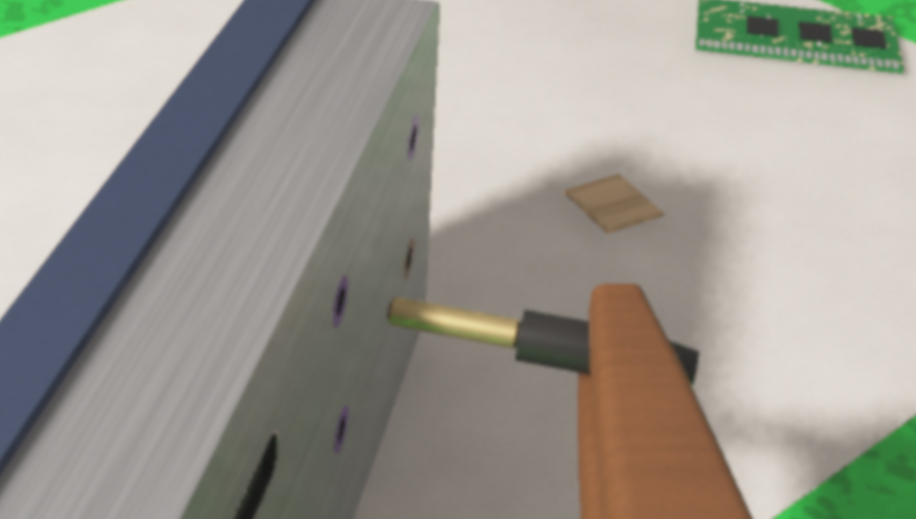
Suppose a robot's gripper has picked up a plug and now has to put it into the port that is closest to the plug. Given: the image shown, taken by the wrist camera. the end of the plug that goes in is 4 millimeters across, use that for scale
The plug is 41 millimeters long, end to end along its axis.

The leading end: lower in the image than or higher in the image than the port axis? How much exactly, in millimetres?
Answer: 0.1 mm higher
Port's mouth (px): x=340, y=301
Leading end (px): x=389, y=310
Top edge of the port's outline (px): x=343, y=286
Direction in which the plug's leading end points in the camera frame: [-0.96, -0.17, 0.21]
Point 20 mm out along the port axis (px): x=483, y=328
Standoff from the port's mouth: 7.0 mm
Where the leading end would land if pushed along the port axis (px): x=340, y=301
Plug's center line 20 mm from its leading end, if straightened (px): x=535, y=337
